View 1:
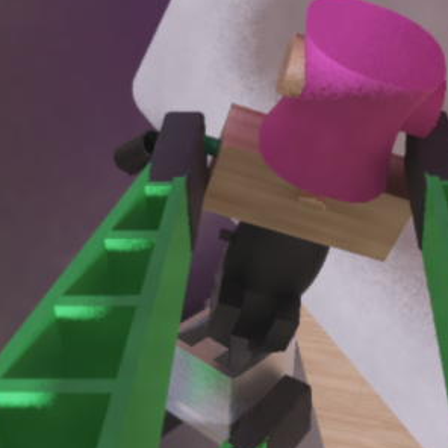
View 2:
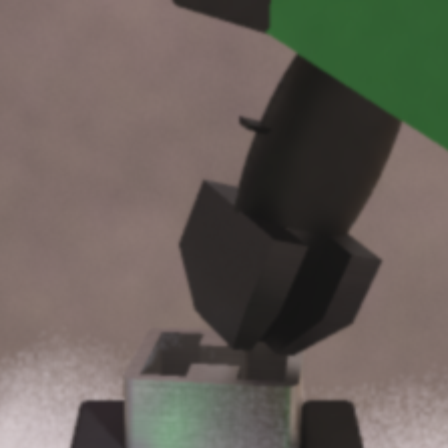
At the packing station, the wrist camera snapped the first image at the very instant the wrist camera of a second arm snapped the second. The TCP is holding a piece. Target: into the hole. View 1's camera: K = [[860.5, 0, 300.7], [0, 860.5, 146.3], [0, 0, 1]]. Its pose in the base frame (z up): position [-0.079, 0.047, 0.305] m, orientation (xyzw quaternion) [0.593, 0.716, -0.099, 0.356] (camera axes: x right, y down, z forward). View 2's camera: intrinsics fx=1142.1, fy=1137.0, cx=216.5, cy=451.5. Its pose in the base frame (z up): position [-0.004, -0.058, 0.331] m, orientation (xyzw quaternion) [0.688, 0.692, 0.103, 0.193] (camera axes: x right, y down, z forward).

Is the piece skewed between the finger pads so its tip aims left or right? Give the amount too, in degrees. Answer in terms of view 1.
20° left
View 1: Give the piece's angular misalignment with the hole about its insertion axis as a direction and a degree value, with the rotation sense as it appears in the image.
anticlockwise 38 deg
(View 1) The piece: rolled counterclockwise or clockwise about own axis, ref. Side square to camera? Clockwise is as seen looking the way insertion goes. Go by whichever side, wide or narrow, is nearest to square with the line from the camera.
counterclockwise
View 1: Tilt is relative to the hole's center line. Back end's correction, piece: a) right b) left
b
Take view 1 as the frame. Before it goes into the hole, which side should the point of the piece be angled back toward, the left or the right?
It should be angled back toward the right.
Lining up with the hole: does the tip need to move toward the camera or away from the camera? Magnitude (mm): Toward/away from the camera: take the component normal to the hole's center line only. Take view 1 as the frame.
2.9 mm away
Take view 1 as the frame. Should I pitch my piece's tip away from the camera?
No.
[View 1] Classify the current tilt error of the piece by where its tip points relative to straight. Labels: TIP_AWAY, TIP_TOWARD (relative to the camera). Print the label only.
TIP_AWAY
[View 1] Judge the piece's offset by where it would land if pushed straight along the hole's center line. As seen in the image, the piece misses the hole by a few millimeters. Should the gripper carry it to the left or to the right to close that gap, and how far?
To the left, 2.5 mm
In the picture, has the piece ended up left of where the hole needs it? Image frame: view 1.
No
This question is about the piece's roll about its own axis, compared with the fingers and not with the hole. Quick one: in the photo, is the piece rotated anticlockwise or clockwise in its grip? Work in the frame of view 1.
It's rotated clockwise in its grip.
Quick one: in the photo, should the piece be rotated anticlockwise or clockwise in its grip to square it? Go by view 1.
It should be rotated anticlockwise in its grip.
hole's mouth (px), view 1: [230, 335]
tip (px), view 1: [240, 329]
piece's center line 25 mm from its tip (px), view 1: [270, 265]
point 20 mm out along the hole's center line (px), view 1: [234, 268]
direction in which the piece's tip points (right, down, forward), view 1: [-0.33, 0.74, 0.59]
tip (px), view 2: [244, 333]
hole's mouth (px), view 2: [219, 355]
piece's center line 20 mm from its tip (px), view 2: [296, 211]
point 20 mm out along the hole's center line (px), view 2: [221, 224]
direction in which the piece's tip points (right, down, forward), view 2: [-0.36, 0.82, 0.44]
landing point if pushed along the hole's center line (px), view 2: [243, 357]
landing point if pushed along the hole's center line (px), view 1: [239, 342]
